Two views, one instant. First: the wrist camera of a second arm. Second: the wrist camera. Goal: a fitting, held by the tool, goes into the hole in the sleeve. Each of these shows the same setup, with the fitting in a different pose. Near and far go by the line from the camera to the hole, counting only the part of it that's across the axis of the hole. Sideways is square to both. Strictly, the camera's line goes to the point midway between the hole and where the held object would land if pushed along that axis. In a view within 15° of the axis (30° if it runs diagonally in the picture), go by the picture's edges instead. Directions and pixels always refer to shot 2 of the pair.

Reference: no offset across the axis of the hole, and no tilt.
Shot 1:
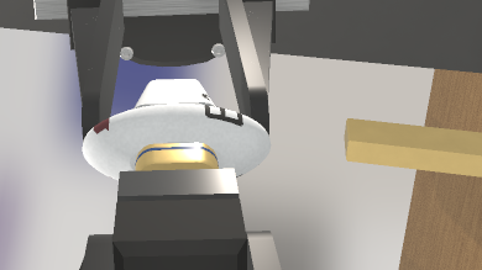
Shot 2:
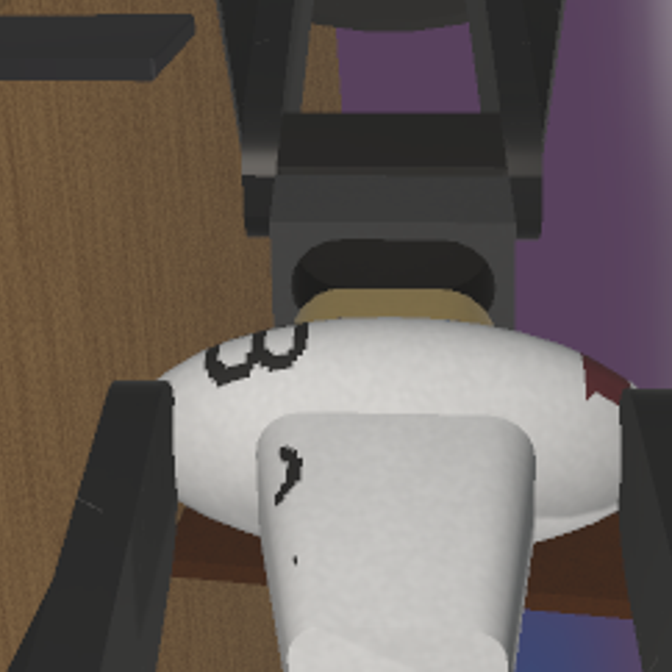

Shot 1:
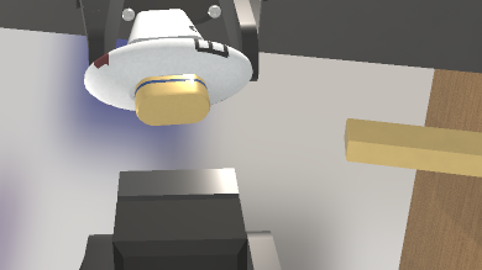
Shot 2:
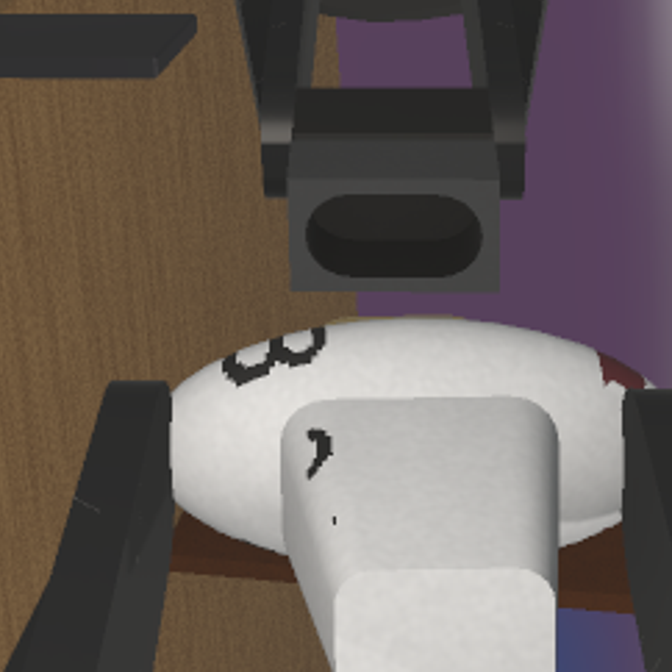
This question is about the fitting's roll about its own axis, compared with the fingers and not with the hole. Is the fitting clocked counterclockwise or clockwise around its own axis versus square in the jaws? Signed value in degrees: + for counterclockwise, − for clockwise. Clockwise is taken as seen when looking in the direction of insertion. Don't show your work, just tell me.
0

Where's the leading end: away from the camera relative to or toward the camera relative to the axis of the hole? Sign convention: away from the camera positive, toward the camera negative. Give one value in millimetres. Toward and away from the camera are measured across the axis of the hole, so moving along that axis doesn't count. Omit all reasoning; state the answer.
-4.9

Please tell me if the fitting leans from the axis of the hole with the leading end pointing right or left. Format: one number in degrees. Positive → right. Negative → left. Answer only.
-4

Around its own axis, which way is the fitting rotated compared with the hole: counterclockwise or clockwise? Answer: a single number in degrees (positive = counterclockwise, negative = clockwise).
0
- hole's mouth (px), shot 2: (393, 236)
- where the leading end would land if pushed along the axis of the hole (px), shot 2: (395, 194)

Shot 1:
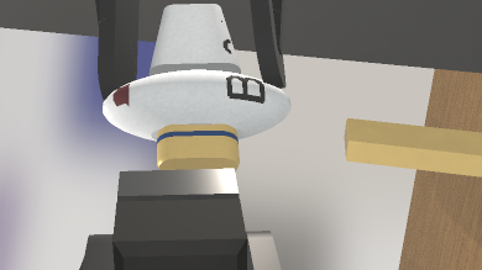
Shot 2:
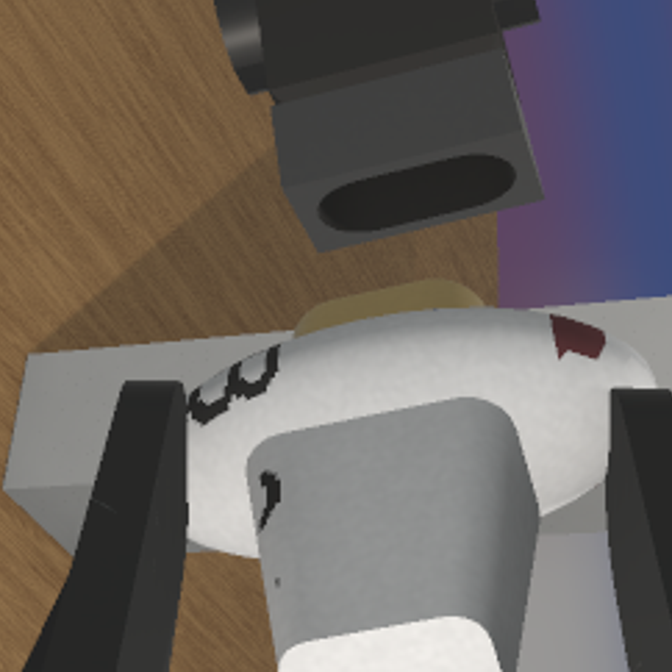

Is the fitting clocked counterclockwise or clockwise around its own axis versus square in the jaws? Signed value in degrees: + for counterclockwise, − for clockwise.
14

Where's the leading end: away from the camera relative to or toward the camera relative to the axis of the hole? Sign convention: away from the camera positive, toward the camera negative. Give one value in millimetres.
0.6

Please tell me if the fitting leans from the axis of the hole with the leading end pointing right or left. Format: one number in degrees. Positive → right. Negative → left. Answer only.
5

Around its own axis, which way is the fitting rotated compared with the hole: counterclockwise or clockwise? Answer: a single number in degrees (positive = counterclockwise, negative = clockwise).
0
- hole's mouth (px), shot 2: (416, 194)
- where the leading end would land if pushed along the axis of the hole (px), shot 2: (368, 206)

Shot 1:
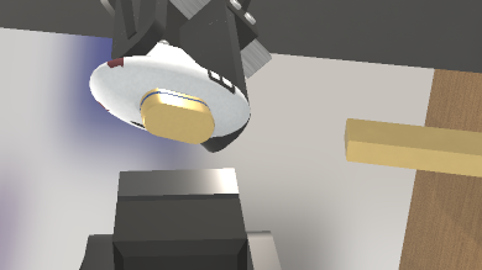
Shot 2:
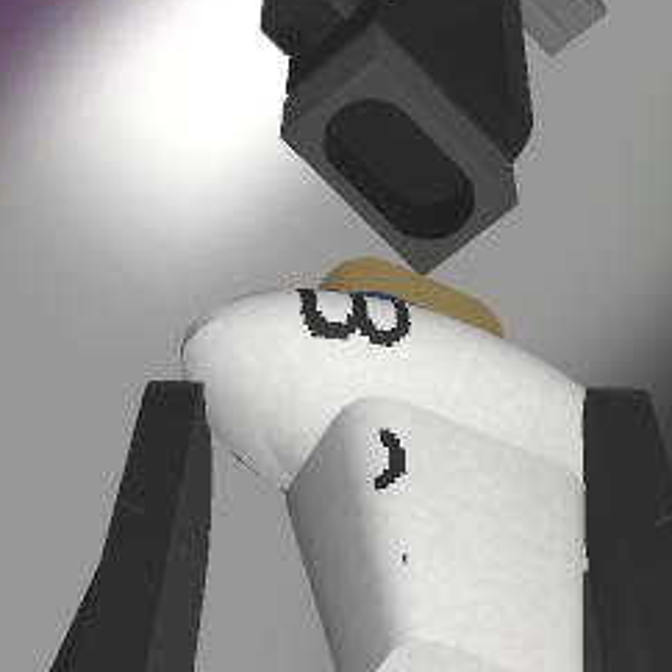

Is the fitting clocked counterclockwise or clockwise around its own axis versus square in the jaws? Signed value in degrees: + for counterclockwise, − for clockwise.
-29

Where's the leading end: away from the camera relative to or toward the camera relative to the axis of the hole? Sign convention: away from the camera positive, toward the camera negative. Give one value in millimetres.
-1.7

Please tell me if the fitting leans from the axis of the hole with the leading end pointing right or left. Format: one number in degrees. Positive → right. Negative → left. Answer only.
-4

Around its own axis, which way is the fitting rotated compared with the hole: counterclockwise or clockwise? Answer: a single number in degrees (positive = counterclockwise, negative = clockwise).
19
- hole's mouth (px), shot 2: (399, 170)
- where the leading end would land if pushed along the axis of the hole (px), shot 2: (403, 156)

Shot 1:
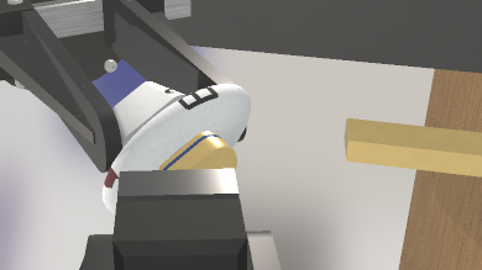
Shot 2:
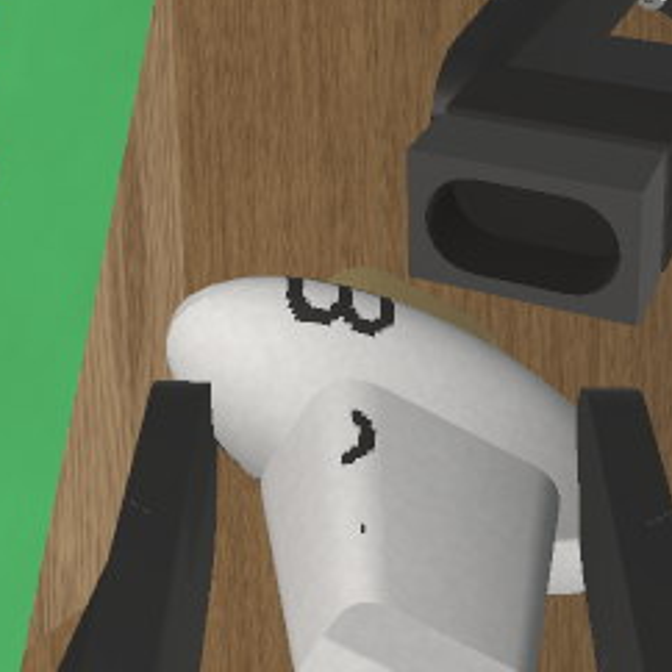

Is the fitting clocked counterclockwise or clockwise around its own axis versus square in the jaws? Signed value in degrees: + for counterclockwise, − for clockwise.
-31

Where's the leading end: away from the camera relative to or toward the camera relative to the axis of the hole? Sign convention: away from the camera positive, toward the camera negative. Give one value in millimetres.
6.0

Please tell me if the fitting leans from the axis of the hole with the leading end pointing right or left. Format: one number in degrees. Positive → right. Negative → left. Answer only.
-20

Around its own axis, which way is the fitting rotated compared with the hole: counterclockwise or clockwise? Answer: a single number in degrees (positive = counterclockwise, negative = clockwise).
-31
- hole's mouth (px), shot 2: (520, 236)
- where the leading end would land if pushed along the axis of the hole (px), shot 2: (458, 257)

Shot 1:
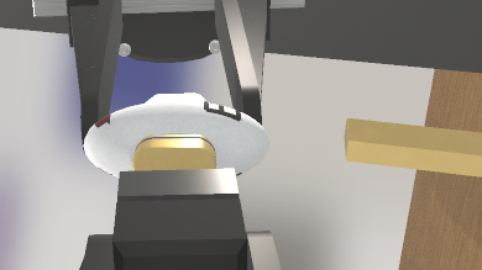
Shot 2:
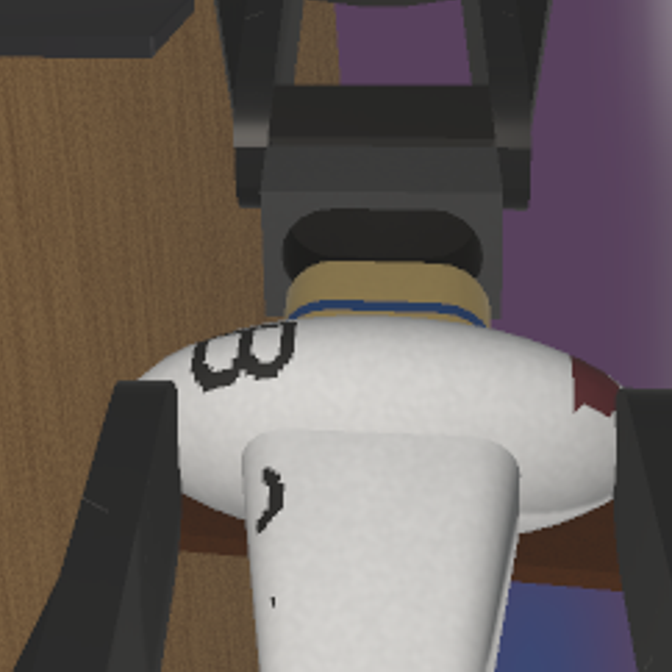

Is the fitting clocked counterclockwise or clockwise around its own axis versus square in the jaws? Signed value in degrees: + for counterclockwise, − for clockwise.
0

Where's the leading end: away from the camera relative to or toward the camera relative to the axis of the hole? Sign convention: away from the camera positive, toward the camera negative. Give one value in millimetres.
-1.7

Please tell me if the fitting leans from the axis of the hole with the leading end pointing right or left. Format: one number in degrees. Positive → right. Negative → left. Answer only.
2

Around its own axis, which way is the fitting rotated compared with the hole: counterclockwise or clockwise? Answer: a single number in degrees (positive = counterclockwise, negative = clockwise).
0
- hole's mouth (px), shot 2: (381, 256)
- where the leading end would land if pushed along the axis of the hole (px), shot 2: (387, 240)
